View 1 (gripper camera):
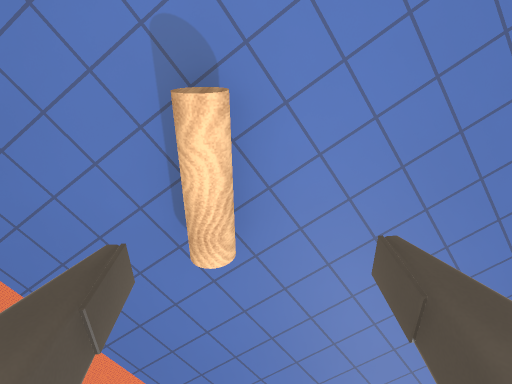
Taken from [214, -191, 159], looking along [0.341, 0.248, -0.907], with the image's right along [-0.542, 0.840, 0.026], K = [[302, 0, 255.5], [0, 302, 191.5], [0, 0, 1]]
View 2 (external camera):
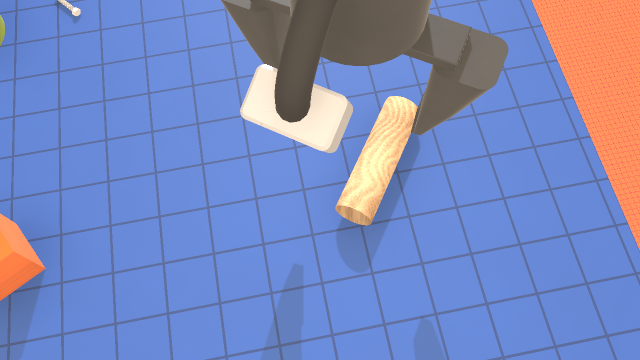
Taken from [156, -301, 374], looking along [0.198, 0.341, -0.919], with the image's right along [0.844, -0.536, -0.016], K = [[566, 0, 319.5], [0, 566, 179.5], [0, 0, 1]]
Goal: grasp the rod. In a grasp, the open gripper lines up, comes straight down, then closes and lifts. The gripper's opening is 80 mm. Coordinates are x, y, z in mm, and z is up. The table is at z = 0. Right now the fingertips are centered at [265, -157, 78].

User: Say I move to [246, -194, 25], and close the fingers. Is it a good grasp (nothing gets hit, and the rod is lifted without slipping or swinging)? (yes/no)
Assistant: no

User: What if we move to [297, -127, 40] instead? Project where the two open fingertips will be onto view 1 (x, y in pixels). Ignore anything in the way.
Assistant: [188, 283] and [347, 278]

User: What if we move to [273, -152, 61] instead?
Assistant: [148, 255] and [351, 249]

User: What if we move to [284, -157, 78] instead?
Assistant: [109, 299] and [338, 292]
